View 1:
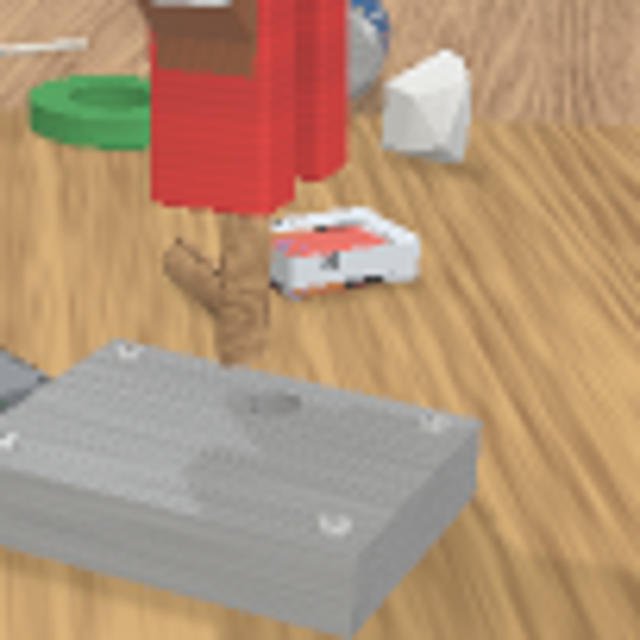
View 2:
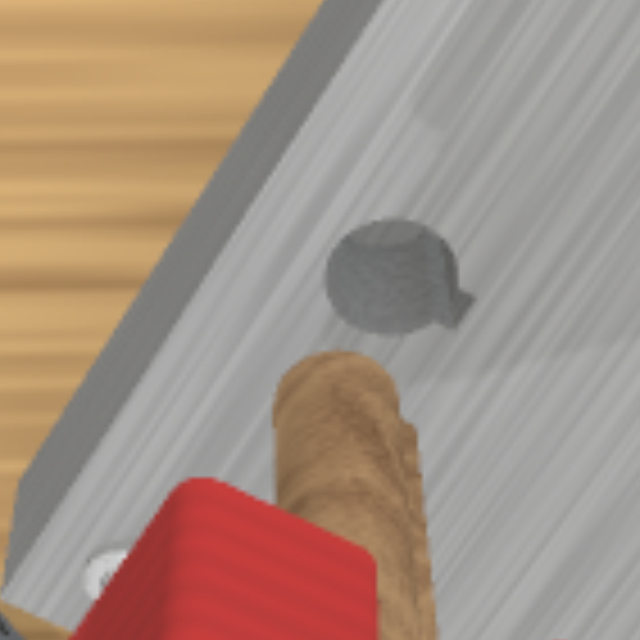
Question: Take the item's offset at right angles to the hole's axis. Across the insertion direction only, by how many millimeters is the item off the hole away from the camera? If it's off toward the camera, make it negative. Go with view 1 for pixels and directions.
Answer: +3 mm
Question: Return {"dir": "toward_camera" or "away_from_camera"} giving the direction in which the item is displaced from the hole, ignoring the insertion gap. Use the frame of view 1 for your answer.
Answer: {"dir": "away_from_camera"}
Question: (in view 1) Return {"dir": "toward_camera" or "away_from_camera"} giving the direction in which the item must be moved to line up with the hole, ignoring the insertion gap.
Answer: {"dir": "toward_camera"}
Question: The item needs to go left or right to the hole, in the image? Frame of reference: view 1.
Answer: Right
